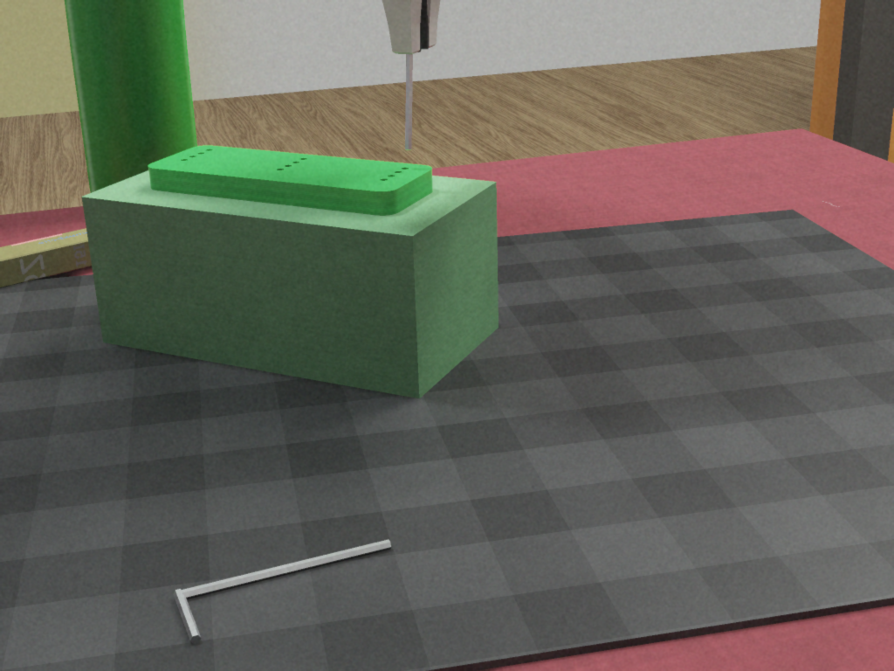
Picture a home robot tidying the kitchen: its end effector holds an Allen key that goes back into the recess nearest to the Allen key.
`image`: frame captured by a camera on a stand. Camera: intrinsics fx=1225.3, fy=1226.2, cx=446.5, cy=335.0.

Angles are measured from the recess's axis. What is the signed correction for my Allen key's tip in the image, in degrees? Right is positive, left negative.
3.2°

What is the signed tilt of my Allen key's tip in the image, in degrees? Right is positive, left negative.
-3.2°

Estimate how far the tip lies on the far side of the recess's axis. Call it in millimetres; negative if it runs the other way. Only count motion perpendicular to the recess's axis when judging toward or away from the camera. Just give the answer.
-0.8

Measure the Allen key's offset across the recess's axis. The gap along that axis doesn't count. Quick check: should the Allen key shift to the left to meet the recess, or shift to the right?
It should shift to the left.

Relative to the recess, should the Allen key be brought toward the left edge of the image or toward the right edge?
It should be brought toward the left edge.

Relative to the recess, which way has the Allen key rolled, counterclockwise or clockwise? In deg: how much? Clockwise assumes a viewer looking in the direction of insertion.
Hard to tell from this view: somewhere between 44.0° clockwise and 19.0° counterclockwise. I'd look again from closer, or from another side.

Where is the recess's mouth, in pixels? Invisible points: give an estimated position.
x=405, y=168

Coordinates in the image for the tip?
x=408, y=149

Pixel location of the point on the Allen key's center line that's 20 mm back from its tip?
x=408, y=99

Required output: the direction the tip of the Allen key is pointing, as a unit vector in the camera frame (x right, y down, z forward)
[-0.02, 0.96, 0.28]

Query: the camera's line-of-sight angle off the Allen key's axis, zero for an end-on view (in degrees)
82.3

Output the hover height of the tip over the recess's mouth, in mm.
8.1

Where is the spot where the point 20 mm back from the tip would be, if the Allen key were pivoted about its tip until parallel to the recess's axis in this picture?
x=406, y=100

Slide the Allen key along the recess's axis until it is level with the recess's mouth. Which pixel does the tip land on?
x=409, y=168

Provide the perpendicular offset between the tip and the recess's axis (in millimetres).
1.9
